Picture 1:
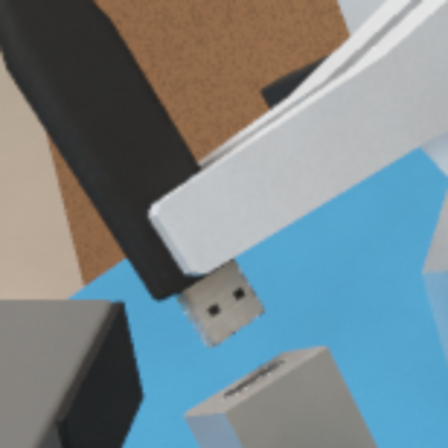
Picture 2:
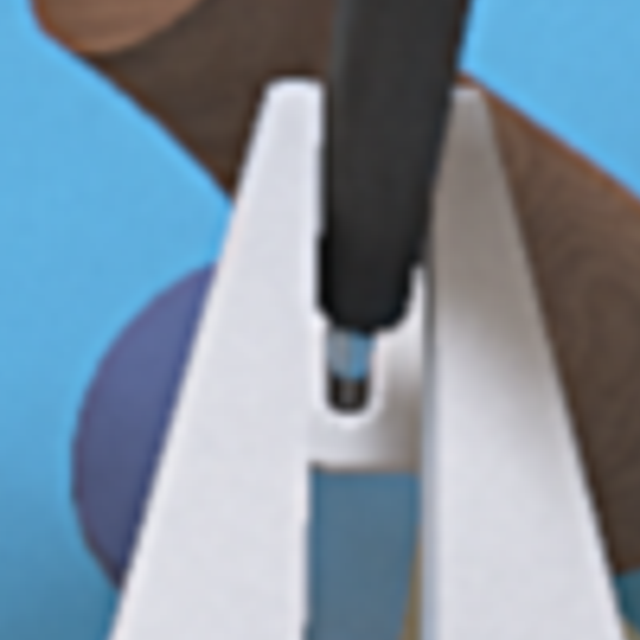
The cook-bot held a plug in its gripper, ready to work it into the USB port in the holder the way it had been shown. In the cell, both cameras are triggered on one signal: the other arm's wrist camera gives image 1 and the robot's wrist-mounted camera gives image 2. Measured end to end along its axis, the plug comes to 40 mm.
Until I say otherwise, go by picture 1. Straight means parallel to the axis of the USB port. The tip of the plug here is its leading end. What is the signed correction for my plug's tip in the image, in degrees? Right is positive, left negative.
-4°

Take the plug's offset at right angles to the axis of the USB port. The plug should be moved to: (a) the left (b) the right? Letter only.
a

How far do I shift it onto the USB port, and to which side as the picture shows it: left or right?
0.8 mm to the left
